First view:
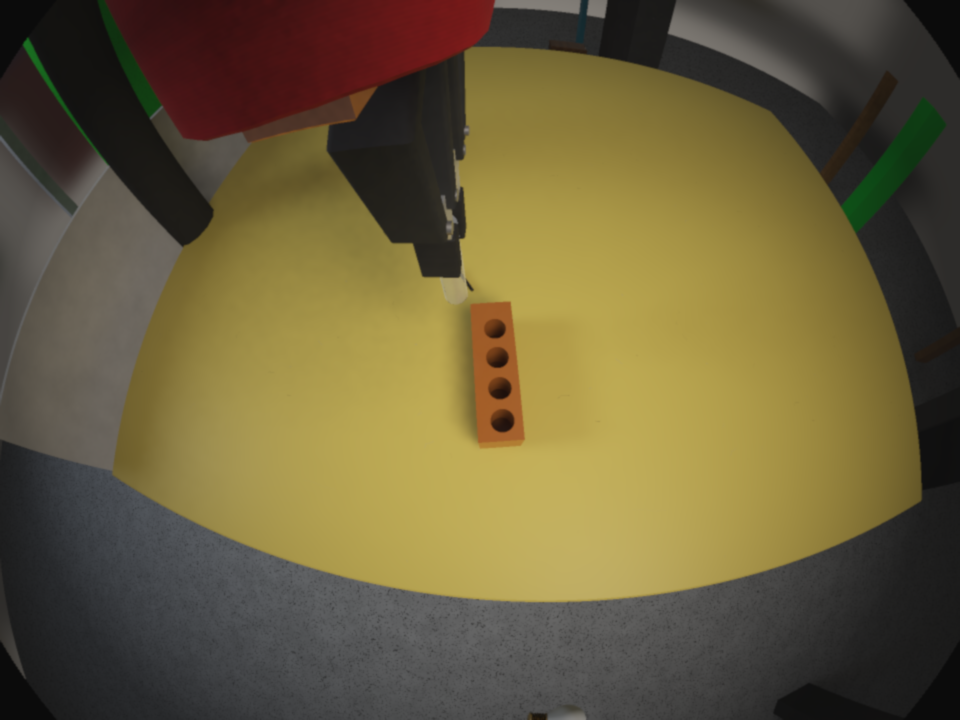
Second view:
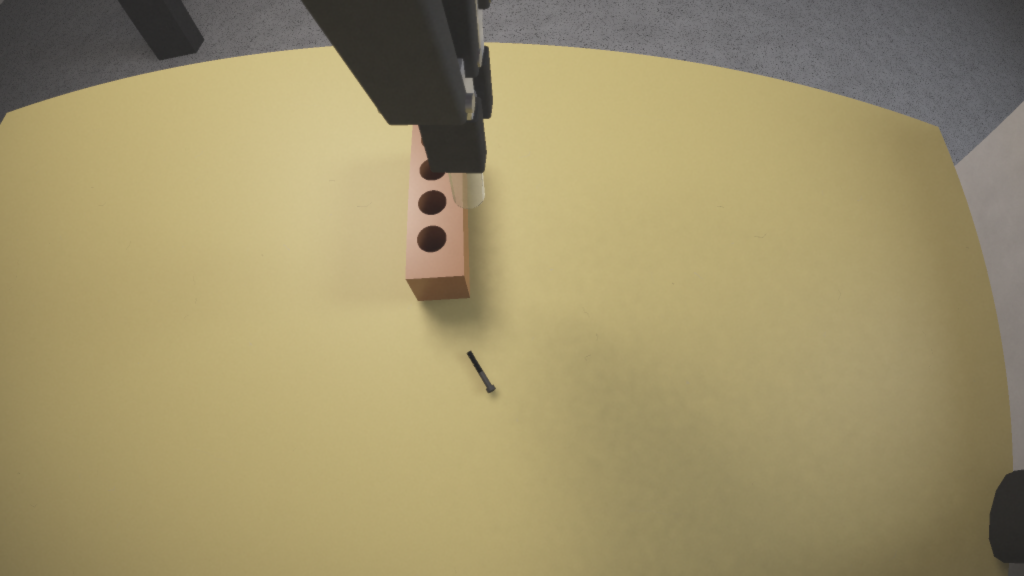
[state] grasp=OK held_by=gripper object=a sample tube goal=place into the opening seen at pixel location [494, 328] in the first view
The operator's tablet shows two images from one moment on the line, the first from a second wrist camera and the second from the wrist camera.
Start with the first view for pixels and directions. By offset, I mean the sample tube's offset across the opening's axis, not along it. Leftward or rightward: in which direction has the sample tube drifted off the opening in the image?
Leftward
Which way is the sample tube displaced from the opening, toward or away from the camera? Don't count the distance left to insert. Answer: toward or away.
away
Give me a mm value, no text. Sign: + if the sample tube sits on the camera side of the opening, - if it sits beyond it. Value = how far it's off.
-2.9
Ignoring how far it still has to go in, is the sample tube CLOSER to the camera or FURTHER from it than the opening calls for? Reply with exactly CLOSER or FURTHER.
FURTHER
